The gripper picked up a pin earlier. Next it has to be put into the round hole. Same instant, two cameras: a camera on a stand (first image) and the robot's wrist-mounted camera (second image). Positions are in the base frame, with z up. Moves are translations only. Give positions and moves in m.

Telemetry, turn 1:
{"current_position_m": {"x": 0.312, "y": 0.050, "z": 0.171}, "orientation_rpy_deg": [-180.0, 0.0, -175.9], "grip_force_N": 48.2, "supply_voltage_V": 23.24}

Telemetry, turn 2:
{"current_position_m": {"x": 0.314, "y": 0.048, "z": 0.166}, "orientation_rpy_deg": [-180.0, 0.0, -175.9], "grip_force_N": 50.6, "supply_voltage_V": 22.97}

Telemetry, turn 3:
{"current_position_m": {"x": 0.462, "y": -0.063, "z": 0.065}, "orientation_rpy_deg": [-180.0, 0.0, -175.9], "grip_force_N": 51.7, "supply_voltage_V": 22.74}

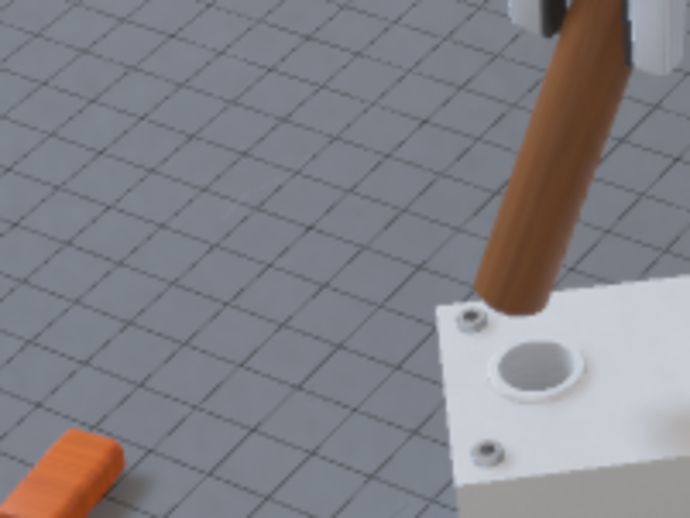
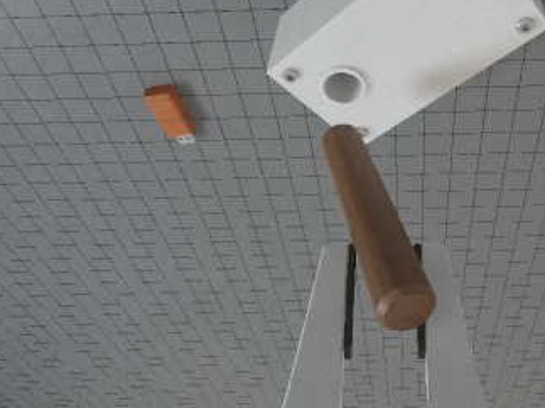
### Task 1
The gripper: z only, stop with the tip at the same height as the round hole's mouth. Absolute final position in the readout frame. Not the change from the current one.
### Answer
{"x": 0.462, "y": -0.063, "z": 0.047}
